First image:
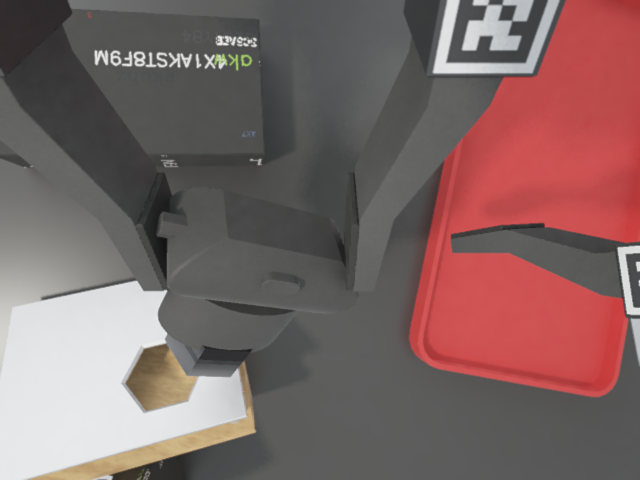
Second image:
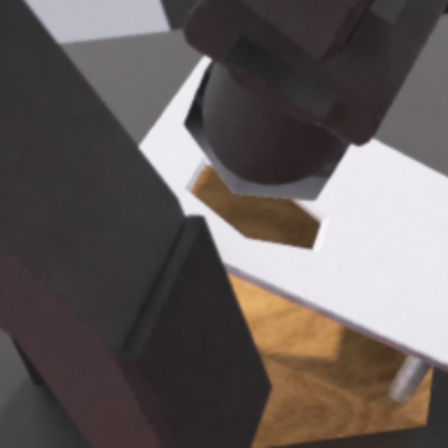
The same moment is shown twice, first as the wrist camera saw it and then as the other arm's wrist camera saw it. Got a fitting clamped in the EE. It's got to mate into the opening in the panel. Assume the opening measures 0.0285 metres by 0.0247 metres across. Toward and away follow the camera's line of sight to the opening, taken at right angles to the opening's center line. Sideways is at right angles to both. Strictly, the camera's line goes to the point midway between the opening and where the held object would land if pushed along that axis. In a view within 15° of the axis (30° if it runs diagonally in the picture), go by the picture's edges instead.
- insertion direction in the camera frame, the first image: [-0.02, 0.62, 0.79]
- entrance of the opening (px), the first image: (164, 372)
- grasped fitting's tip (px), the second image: (266, 139)
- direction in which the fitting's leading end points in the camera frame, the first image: [-0.49, 0.65, 0.58]
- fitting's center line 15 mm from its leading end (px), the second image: (290, 93)
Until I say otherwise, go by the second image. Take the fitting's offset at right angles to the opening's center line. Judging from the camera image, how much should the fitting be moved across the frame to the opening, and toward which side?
4.0 mm toward the right
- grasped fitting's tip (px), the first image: (206, 344)
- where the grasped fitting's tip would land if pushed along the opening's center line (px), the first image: (217, 369)
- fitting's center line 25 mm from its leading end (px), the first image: (234, 301)
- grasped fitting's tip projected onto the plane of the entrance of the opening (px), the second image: (219, 237)
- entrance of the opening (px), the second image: (260, 204)
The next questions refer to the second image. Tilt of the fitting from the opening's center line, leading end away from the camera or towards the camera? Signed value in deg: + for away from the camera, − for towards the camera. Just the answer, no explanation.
30
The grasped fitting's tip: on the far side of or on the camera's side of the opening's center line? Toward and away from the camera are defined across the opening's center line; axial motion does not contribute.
camera's side
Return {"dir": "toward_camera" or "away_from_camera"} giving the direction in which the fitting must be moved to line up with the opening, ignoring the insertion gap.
{"dir": "away_from_camera"}
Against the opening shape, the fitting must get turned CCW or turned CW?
CCW
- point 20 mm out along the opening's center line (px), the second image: (301, 121)
